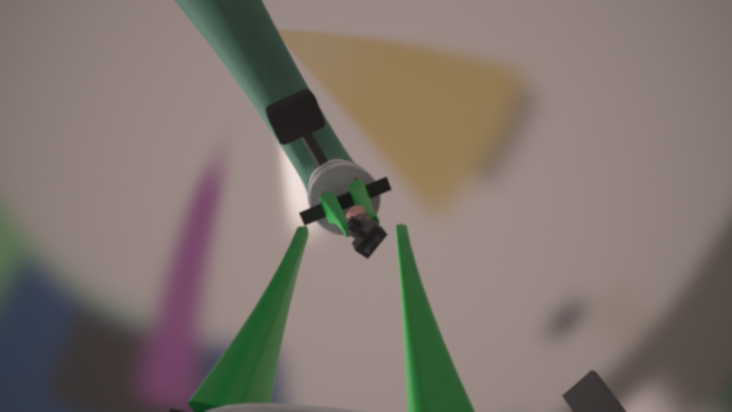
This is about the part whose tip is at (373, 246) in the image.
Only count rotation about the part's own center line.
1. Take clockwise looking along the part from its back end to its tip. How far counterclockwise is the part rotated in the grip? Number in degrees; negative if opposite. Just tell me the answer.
-31
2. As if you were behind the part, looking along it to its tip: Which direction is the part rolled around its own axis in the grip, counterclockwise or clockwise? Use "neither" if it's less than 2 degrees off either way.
Clockwise
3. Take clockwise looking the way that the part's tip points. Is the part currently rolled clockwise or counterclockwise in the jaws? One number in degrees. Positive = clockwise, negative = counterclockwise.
31
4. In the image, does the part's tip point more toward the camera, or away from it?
Toward
